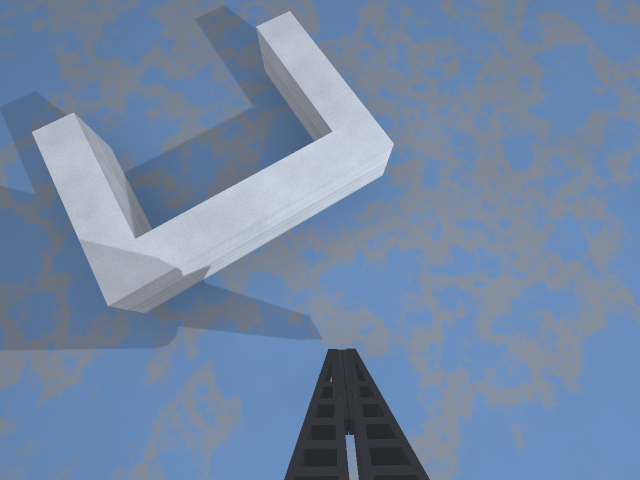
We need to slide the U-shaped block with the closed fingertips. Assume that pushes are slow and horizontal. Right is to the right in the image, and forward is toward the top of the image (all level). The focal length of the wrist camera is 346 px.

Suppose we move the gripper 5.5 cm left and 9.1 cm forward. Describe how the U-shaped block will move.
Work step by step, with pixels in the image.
The push goes from (341, 356) to (239, 183).
In the image, it goes mostly up.
The center of mass is at (232, 174).
The push's line passes through the center of mass.
Pushing up, through the center of mass, slides it with almost no turn.
Answer: It slides along with almost no turn.
